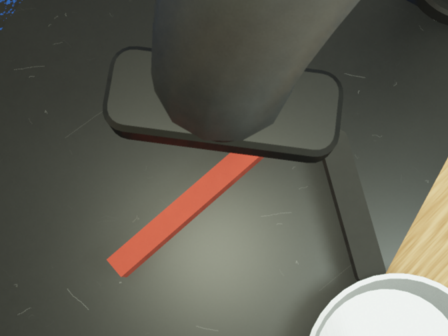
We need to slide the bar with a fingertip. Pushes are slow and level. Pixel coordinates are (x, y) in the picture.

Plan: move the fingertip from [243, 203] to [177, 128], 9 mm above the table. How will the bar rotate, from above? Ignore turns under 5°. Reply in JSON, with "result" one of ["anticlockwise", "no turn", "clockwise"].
{"result": "anticlockwise"}
